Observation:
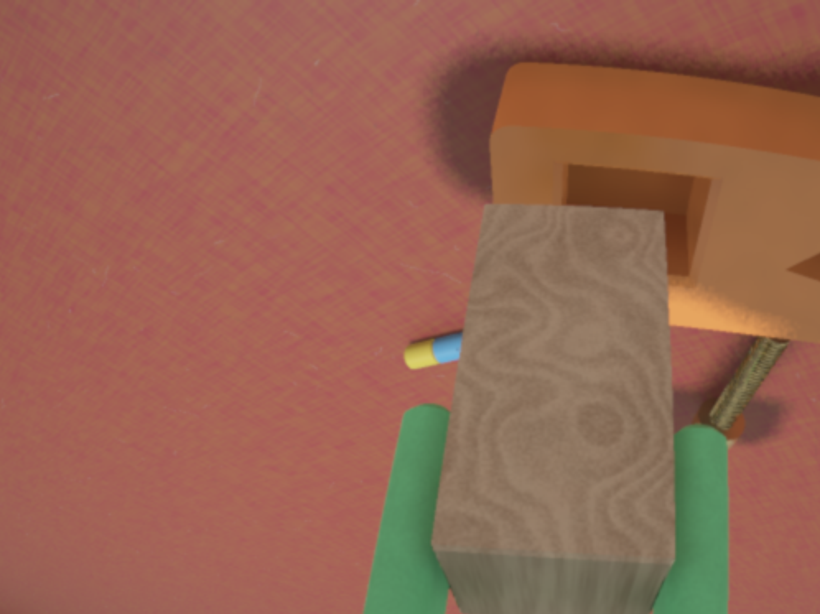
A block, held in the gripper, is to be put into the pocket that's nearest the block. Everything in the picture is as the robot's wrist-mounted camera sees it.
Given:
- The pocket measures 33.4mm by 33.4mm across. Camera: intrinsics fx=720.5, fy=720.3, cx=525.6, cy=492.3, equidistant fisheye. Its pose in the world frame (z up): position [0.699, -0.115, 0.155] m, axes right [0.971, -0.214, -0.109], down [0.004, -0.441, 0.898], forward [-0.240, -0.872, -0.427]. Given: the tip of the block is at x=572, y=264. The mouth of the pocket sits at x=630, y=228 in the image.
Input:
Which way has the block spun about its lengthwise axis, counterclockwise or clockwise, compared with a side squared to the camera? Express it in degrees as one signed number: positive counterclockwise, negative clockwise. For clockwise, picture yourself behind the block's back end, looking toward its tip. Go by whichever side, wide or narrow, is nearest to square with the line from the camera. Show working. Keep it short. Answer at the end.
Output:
Across its tip, its midline runs from x=494, y=261 to x=651, y=268
Square to the camera, that would run from x=494, y=260 to x=650, y=270
So it's rolled about 1° counterclockwise
=> +1

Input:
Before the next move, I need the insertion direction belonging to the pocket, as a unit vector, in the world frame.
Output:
[0.00, 0.00, -1.00]

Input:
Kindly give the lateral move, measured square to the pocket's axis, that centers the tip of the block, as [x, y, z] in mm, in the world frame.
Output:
[8.6, -19.6, 0.0]

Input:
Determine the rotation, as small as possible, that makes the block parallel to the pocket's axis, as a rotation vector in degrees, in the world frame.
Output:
[0, -2, 0]

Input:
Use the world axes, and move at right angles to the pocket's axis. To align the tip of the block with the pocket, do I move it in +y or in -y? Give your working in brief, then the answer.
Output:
Move right ≈ 11.8 mm, along [0.98, -0.17, 0.00]
Move away from the camera ≈ 17.8 mm, along [-0.17, -0.98, 0.00]
y: 11.8 × -0.17 + 17.8 × -0.98 = -19.4 mm
=> -y

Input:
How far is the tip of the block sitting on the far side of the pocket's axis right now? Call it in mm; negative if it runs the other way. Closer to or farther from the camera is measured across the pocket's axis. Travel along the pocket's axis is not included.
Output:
-17.8

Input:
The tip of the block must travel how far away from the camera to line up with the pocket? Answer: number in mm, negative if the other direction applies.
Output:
+17.8

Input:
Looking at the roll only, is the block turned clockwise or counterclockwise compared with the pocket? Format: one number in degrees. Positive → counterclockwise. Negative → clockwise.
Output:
+1

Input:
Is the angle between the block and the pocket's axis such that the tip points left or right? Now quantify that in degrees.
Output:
Left, 2°

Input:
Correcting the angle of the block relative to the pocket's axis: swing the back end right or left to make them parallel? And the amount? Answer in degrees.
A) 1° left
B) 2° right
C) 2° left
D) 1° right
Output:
C

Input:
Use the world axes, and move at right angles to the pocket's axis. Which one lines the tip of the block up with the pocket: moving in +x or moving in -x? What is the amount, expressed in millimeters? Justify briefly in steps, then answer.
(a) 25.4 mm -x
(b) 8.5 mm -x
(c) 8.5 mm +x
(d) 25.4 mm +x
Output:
Move right ≈ 11.8 mm, along [0.98, -0.17, 0.00]
Move away from the camera ≈ 17.8 mm, along [-0.17, -0.98, 0.00]
x: 11.8 × 0.98 + 17.8 × -0.17 = 8.5 mm
=> c
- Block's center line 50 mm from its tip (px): x=558, y=500
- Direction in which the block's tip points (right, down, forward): [0.08, -0.90, 0.43]
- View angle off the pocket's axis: 43°
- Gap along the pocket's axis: 30.3 mm
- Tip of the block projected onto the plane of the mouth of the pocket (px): x=582, y=167
